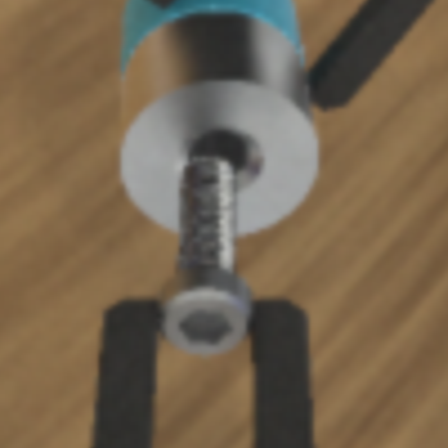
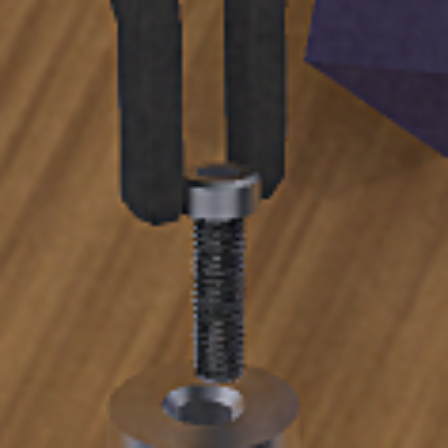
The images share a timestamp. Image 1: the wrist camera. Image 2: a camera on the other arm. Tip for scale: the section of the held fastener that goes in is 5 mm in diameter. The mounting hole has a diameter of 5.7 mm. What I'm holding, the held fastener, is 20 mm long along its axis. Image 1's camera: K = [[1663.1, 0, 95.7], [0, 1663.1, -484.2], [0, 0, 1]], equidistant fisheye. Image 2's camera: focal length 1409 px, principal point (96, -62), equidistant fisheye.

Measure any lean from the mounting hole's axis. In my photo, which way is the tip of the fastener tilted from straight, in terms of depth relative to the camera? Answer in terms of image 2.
Toward the camera
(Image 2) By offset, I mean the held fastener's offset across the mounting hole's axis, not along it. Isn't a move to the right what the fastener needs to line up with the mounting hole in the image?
No
